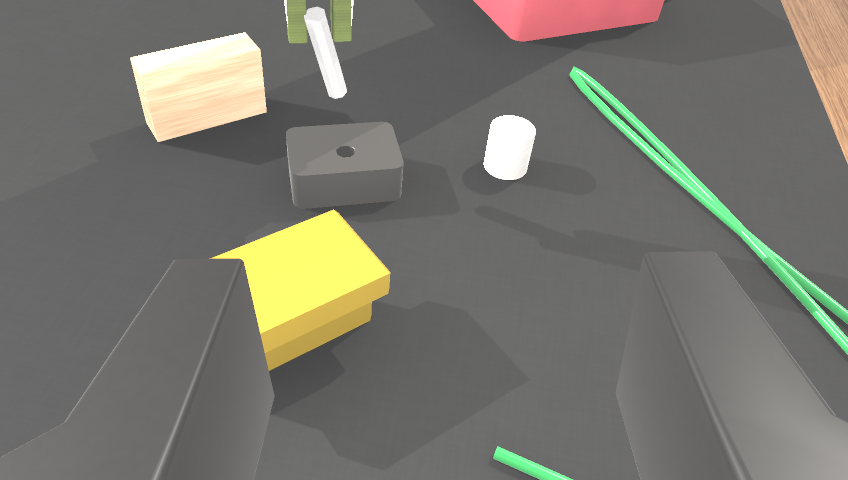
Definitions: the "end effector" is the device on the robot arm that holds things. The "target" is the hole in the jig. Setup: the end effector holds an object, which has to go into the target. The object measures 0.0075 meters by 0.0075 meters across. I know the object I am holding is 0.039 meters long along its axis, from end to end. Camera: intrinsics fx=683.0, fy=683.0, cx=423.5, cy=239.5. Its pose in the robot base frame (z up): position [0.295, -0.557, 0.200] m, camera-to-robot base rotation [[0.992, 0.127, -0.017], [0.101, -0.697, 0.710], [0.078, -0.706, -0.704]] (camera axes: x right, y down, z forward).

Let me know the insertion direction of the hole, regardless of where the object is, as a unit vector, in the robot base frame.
[0.00, 0.00, -1.00]
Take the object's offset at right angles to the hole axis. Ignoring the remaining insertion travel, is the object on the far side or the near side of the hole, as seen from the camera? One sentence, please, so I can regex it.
It is on the far side.
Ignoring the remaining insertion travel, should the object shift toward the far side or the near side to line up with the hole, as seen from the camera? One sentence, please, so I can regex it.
It should shift toward the near side.
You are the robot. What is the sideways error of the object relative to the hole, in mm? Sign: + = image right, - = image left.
-3.2 mm
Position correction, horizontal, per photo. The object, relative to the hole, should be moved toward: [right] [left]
Right
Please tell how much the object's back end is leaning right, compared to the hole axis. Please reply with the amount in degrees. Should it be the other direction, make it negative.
-11.2
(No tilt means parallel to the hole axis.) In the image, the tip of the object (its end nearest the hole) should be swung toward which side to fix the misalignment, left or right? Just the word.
left
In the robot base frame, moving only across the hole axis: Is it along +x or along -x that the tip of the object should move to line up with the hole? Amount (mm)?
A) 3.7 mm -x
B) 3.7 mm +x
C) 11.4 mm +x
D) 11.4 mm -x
B
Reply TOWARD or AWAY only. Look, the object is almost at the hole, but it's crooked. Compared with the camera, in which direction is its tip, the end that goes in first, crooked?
AWAY
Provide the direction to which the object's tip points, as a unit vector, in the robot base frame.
[0.14, 0.28, -0.95]
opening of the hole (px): [345, 151]
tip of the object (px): [337, 91]
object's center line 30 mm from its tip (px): [320, 34]
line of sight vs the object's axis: 44.0°
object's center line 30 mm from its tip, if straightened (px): [336, 21]
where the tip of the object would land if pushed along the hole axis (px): [338, 146]
